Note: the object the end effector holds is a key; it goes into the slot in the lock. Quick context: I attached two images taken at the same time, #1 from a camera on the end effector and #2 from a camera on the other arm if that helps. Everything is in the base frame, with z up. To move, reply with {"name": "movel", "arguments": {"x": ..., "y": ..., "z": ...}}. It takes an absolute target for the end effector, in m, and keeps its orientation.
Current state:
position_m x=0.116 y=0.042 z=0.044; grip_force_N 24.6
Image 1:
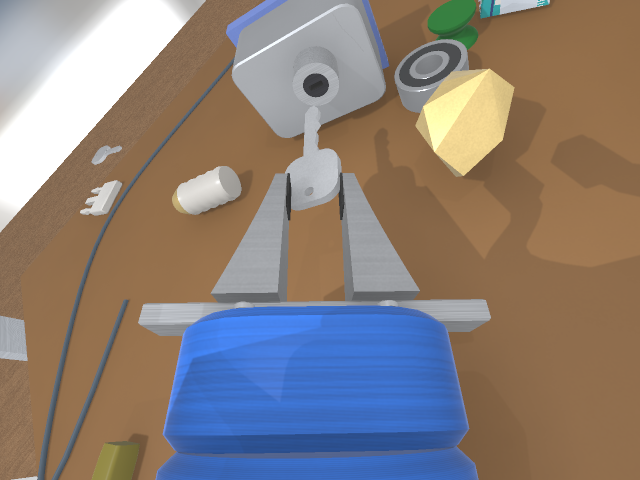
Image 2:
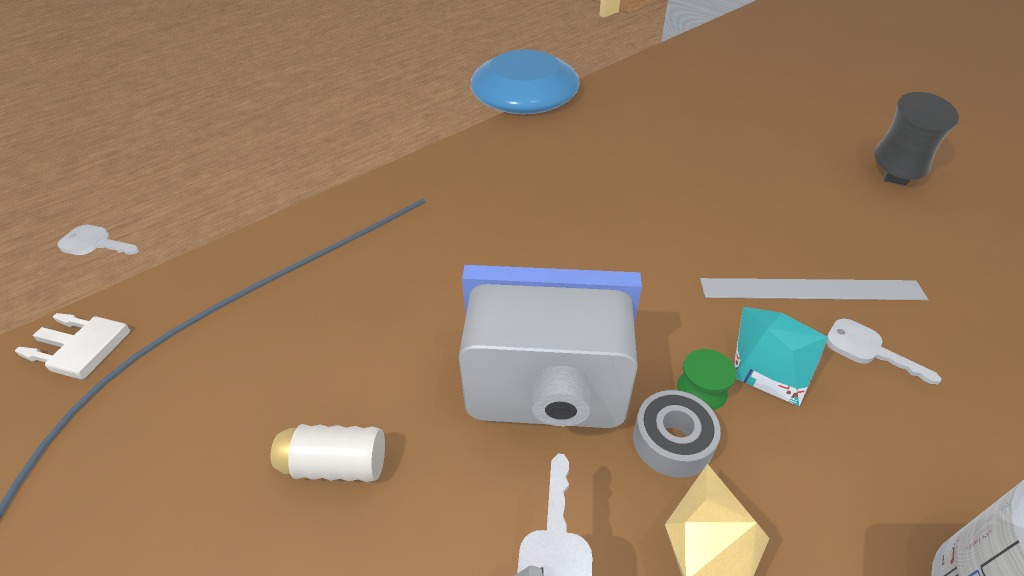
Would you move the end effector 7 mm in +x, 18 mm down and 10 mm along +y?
{"name": "movel", "arguments": {"x": 0.123, "y": 0.052, "z": 0.026}}
